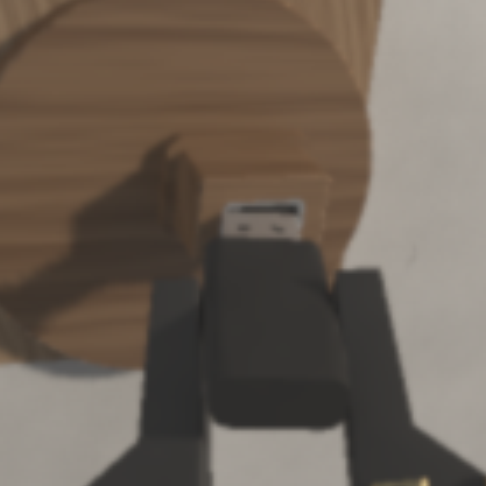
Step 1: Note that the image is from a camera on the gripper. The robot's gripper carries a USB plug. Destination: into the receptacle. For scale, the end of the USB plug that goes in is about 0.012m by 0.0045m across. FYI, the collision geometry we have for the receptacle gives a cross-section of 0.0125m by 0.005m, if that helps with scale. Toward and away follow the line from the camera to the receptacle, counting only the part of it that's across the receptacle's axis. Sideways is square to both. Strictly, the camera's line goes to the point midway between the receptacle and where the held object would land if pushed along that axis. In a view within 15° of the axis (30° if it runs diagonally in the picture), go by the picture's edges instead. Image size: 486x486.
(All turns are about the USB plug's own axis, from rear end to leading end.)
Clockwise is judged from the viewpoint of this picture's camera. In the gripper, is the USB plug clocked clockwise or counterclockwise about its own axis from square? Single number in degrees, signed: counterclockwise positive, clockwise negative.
-8
